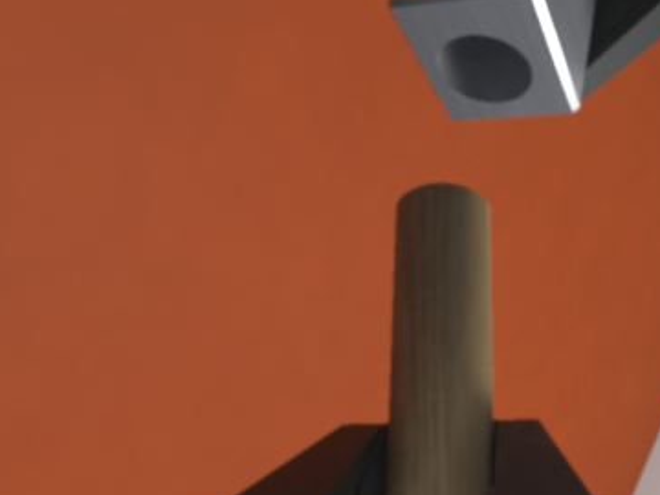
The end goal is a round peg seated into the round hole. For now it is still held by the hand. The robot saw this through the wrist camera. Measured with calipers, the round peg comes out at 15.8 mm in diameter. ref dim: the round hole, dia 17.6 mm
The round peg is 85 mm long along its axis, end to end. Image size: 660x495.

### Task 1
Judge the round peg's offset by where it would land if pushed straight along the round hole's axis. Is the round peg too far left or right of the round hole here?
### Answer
left
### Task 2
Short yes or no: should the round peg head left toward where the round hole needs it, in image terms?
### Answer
No
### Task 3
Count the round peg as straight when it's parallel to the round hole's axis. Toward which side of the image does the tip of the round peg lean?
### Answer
Left
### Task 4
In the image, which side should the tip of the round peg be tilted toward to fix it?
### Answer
Right
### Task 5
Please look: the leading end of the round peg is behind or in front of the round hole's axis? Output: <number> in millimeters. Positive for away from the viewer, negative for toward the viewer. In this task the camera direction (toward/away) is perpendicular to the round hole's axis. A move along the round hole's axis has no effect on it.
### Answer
+0.5
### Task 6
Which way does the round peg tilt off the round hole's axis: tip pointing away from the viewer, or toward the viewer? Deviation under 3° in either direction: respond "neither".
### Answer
neither
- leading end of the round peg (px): [443, 206]
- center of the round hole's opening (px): [485, 70]
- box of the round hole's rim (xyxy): [437, 35, 532, 102]
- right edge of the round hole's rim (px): [531, 82]
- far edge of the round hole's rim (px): [478, 100]
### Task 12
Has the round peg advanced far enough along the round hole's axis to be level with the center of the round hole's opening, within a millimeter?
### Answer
no
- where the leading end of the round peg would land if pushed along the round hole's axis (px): [473, 69]
